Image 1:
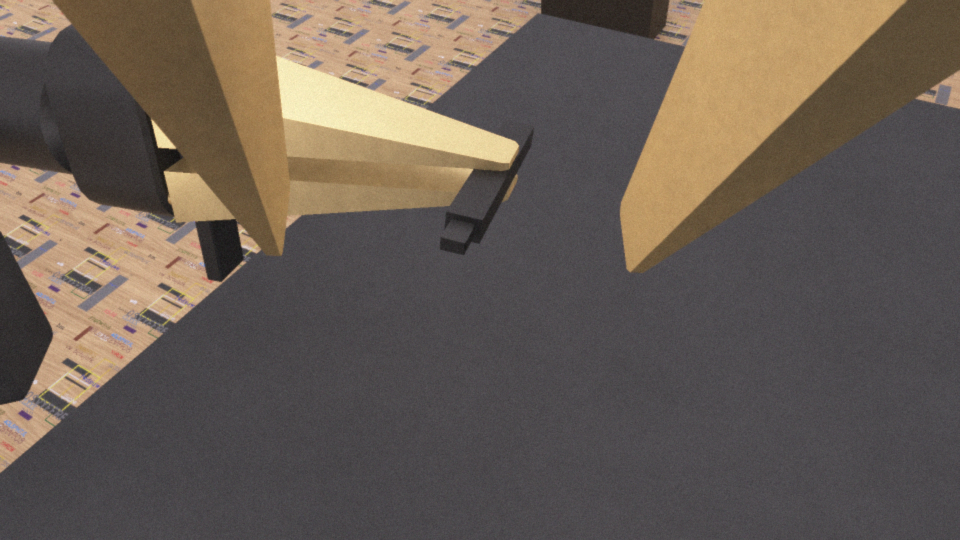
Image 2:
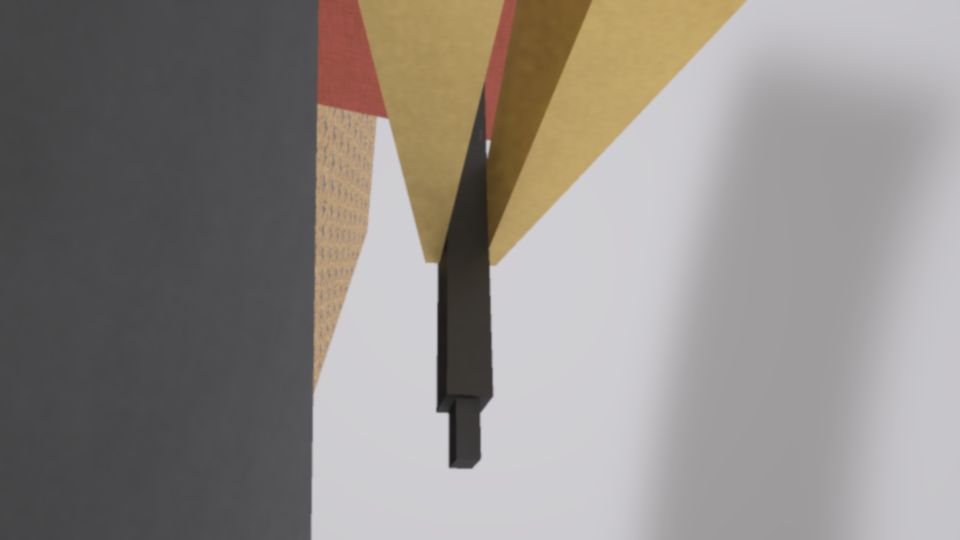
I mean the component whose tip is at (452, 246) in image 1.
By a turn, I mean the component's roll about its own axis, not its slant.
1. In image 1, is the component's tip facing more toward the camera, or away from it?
toward

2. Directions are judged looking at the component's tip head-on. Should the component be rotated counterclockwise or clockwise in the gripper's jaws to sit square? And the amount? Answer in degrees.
counterclockwise, 5.3 degrees

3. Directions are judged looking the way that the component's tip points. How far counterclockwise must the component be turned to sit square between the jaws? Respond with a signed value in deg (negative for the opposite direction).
-5.3
